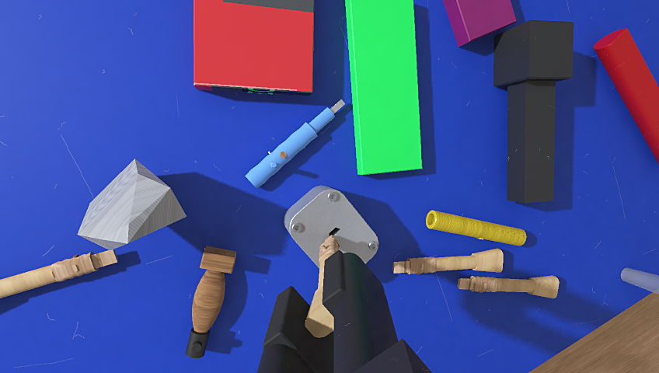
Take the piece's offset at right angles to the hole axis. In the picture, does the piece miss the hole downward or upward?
It misses downward in the picture.

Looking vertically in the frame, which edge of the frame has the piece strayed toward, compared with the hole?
The bottom edge

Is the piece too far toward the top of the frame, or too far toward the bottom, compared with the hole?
Too far toward the bottom

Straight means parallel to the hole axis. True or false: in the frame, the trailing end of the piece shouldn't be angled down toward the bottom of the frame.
True

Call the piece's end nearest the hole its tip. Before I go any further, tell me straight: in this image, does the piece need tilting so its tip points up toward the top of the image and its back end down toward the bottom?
No

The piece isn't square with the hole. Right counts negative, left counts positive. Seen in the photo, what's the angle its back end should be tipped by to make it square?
-15°

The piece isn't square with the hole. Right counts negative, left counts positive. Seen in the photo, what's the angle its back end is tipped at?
15°

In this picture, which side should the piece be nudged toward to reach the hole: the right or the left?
It should be nudged toward the right.
